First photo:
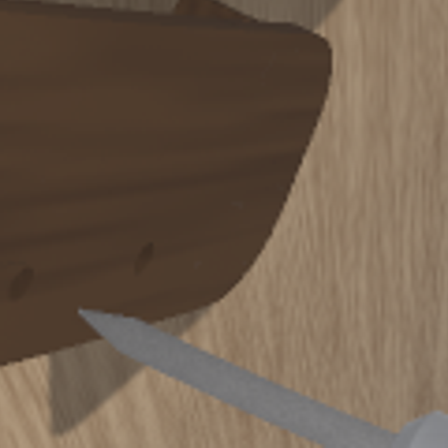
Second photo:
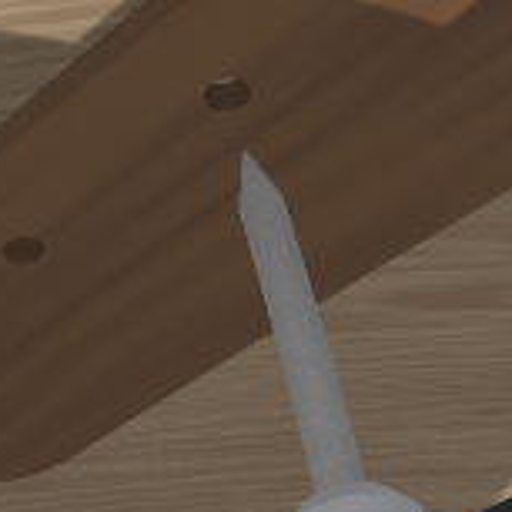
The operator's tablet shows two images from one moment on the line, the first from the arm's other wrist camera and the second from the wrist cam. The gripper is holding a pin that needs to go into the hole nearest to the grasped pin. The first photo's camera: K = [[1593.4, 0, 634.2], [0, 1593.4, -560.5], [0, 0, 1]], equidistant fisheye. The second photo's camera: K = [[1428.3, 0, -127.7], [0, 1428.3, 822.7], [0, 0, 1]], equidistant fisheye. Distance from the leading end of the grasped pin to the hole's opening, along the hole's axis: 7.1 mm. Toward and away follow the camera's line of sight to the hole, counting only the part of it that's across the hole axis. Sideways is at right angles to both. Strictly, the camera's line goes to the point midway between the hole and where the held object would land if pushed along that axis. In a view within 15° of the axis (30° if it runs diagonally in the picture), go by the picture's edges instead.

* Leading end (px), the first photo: (80, 311)
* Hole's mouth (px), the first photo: (21, 284)
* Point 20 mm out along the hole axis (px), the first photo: (184, 378)
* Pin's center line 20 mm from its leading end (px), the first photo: (252, 393)
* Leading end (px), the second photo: (245, 154)
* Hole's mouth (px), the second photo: (228, 94)
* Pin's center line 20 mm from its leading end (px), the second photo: (300, 338)
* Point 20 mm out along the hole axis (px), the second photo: (265, 261)
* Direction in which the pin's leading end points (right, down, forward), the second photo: [-0.09, -0.96, 0.28]
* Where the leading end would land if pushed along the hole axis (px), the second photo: (232, 99)
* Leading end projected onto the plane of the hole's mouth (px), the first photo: (24, 277)

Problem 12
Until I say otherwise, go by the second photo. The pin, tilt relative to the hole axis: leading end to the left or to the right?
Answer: Left

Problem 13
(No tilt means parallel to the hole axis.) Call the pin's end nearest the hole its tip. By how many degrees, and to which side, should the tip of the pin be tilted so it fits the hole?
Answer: 4° to the right

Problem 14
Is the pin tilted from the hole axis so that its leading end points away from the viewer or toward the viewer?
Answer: Toward
